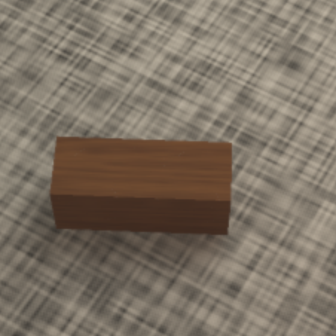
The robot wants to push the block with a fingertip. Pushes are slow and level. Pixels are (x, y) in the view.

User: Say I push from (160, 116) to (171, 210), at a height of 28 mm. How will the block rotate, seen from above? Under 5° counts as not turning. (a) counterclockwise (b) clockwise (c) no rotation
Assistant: b
